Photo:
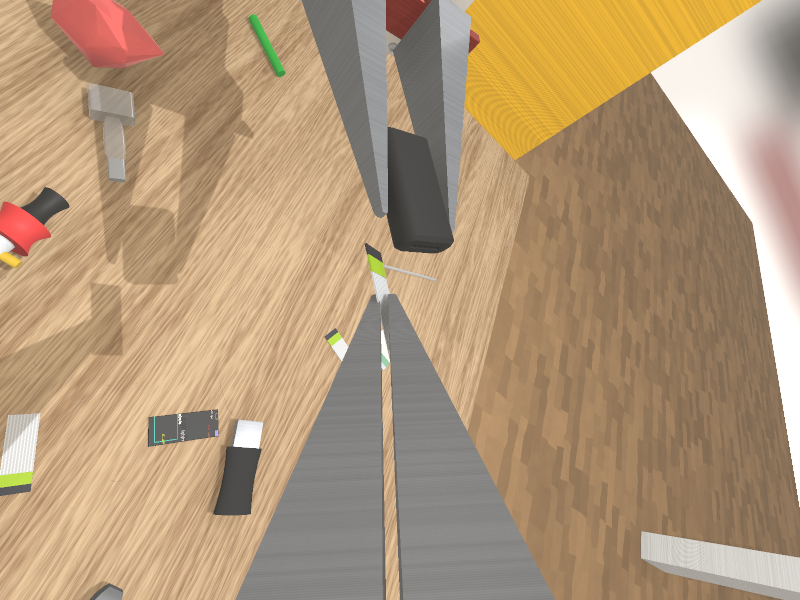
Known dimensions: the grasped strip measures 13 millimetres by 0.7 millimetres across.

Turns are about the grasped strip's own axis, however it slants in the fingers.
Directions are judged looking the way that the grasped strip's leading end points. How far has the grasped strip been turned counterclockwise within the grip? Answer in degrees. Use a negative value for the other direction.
22

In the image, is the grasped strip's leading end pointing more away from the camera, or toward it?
Away
